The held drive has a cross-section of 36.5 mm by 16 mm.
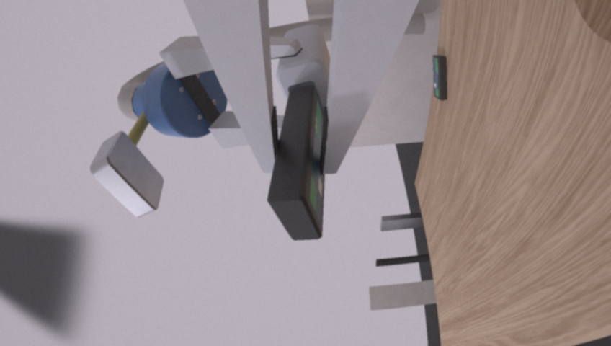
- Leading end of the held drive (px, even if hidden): [309, 109]
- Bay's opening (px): [309, 107]
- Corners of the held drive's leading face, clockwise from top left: [291, 89], [312, 85], [324, 127], [305, 130]
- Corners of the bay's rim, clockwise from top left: [286, 86], [313, 79], [329, 126], [304, 132]
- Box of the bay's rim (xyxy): [286, 79, 329, 132]
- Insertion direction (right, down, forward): [0.02, -0.75, 0.67]
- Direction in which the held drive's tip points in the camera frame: [0.07, -0.76, 0.65]
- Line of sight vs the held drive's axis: 37 degrees
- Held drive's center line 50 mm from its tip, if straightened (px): [308, 167]
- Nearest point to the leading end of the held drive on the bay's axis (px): [309, 109]
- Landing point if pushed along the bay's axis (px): [309, 107]

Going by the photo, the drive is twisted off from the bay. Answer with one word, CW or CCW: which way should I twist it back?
CCW

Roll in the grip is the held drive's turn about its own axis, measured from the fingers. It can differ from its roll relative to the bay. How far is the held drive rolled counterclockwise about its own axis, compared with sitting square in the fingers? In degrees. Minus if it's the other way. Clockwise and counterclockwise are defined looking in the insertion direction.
16

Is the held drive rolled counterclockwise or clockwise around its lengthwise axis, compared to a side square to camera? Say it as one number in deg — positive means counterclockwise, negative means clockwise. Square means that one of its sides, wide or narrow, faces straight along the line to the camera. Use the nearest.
19

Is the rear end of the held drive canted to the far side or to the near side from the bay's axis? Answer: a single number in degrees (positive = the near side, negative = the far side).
-1

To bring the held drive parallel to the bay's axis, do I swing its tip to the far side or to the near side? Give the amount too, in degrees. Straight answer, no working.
Far side, 1 degree

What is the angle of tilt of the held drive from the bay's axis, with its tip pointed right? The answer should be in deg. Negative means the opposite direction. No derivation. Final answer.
3

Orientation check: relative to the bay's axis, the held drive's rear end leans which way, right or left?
Left
